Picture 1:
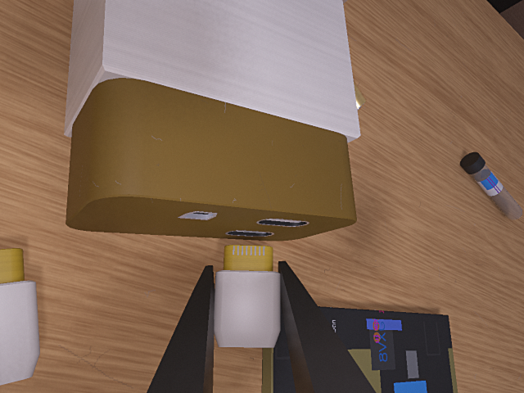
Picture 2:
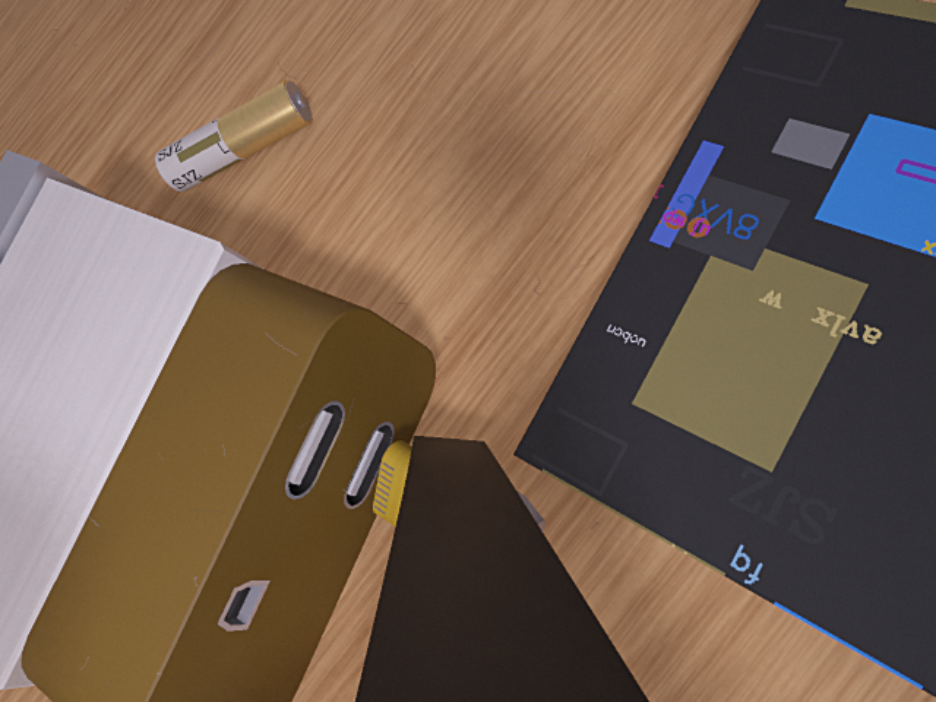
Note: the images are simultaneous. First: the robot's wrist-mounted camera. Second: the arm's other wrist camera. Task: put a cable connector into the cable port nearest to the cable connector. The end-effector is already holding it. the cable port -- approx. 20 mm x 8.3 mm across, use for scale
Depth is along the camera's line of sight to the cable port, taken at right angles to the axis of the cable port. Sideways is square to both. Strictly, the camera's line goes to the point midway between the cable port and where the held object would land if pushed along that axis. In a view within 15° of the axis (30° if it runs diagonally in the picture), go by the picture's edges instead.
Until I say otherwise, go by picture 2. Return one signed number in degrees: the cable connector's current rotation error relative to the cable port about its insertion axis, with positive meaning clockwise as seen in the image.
-32
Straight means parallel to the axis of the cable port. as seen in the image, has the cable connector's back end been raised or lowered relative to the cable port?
it's been lowered.
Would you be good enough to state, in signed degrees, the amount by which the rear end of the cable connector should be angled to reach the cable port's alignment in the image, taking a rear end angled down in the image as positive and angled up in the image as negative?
-5°
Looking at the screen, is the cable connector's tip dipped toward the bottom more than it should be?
No
